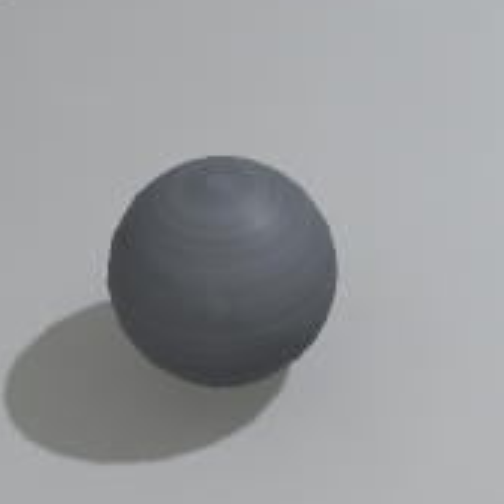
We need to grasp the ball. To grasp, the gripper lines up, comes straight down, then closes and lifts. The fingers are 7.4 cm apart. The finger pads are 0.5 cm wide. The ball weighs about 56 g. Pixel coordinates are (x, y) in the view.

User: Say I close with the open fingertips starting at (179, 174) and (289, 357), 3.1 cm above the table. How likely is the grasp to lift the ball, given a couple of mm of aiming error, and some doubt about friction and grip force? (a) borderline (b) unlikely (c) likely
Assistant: c
